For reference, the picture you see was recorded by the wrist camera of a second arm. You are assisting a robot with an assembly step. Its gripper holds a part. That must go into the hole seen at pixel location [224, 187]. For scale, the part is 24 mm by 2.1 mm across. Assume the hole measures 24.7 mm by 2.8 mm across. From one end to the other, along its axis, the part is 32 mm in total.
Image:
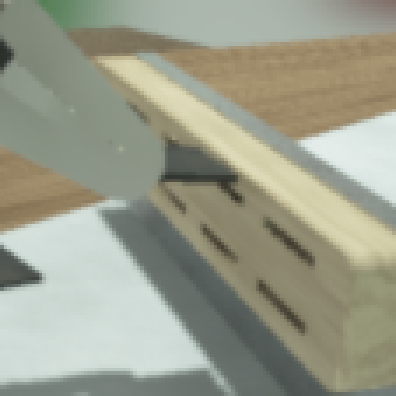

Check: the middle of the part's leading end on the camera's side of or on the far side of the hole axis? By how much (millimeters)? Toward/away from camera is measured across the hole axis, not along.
Hard to tell from this view: probably between 4 mm to the camera's side and 6 mm to the far side. A closer look or another angle would help.

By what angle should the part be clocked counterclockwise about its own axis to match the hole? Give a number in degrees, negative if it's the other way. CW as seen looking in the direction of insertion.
0

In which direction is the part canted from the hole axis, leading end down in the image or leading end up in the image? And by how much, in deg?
3° down

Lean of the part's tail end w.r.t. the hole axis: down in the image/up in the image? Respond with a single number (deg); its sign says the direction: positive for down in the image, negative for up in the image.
-3

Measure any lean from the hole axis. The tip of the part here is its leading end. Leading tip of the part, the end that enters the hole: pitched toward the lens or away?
Away

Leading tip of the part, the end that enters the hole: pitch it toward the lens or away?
Toward the lens
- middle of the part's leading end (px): x=216, y=164
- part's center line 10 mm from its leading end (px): x=177, y=163
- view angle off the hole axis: 68°
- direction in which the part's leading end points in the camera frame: [0.88, 0.02, 0.48]
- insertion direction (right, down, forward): [0.91, -0.02, 0.41]
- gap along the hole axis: 2 mm
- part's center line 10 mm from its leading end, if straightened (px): x=176, y=165
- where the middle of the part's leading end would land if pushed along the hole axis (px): x=225, y=164
